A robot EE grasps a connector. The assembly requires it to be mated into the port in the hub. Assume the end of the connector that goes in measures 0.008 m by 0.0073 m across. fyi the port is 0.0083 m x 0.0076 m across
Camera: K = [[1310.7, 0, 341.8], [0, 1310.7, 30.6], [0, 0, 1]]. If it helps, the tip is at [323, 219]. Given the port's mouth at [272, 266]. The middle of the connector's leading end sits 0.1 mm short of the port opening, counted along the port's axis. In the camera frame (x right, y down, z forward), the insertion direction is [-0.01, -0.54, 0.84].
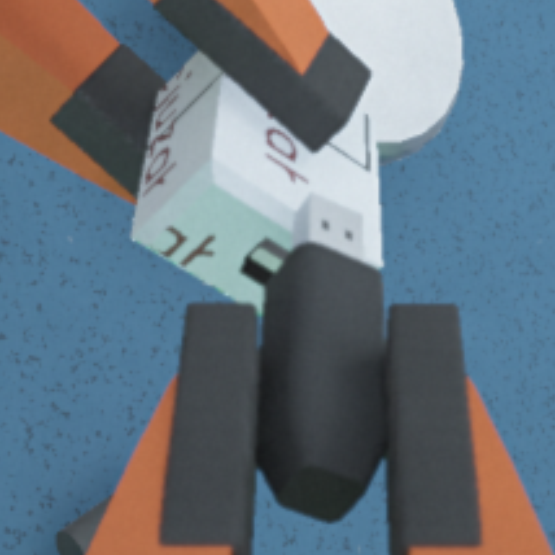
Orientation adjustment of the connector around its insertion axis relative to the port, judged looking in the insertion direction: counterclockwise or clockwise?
clockwise

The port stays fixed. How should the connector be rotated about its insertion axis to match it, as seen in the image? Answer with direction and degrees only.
clockwise 10.4 degrees

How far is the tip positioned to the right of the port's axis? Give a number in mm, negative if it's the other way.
6.8

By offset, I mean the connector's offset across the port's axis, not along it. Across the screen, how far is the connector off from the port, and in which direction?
6.8 mm to the right

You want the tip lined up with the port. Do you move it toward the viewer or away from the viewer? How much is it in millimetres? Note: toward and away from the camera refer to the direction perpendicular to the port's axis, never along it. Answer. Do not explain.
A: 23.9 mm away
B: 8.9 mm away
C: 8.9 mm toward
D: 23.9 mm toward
B

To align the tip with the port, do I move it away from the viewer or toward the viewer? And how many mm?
8.9 mm away
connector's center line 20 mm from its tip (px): [322, 328]
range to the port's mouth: 18.4 cm
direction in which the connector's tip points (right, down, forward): [-0.01, -0.54, 0.84]
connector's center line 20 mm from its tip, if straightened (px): [322, 328]
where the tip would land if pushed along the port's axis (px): [323, 219]
